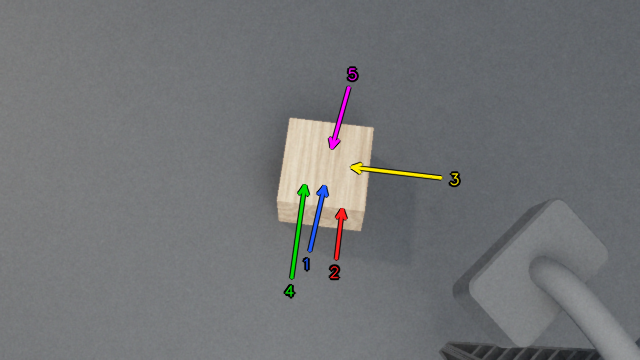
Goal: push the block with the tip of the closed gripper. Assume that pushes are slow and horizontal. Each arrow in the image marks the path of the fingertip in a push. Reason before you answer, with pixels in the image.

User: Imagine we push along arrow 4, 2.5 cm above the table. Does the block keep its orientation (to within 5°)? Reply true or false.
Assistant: Center of mass: (325, 175)
Path: (291, 277) to (304, 186)
Looking along the push, its line passes 1.3 cm left of the center of mass.
Pushing on the left turns it clockwise.
Answer: false
